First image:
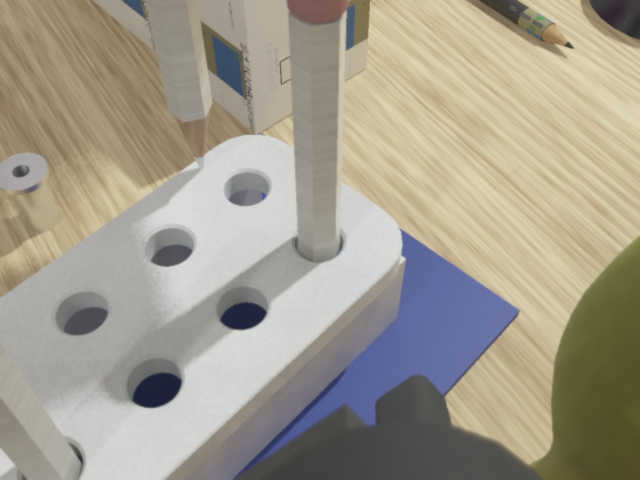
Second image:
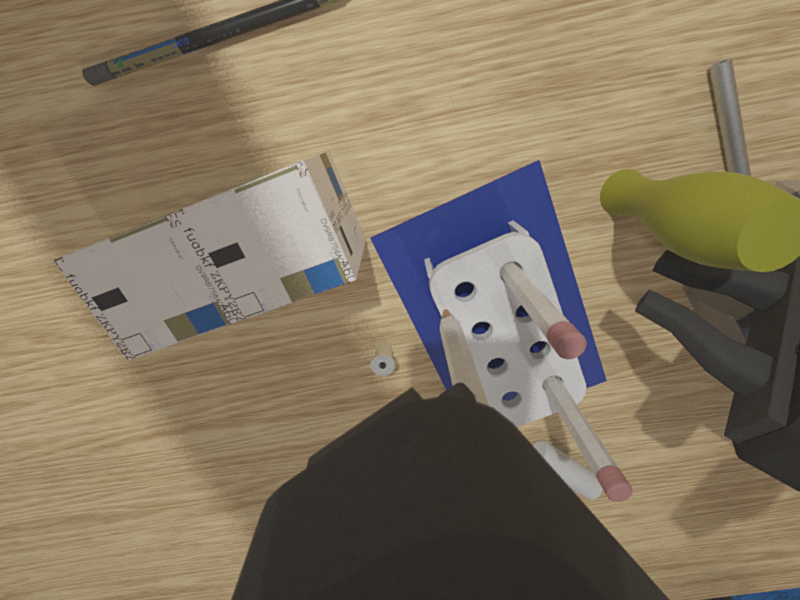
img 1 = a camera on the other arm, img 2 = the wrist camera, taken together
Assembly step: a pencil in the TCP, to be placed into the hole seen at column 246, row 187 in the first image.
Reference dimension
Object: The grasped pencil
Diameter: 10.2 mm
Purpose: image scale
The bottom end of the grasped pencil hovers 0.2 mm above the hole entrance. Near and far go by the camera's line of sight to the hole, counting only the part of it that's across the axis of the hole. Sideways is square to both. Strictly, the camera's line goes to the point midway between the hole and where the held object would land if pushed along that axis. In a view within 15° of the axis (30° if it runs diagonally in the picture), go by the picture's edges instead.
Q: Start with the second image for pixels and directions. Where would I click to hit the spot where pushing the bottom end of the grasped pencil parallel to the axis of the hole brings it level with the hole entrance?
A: (444, 307)
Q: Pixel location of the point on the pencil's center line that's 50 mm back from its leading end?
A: (459, 358)
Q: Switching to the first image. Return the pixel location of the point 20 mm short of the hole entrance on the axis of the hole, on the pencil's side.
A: (239, 127)
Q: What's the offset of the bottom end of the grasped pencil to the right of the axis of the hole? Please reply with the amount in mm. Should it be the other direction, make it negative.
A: -10
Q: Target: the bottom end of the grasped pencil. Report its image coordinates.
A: (201, 167)
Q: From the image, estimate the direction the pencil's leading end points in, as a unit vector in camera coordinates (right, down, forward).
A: [-0.01, 0.61, 0.79]
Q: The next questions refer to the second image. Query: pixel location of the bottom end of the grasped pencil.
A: (444, 307)
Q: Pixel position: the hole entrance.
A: (465, 292)
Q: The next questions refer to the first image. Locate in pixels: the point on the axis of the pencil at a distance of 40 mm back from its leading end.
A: (177, 35)
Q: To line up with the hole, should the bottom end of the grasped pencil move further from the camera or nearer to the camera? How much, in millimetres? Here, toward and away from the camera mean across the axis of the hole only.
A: nearer, 8 mm
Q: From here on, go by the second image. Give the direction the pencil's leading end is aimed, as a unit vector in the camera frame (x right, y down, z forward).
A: [-0.02, -0.39, 0.92]
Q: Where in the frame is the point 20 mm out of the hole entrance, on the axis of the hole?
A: (472, 308)
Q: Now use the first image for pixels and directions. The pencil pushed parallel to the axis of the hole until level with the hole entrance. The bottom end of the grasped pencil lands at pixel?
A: (201, 168)
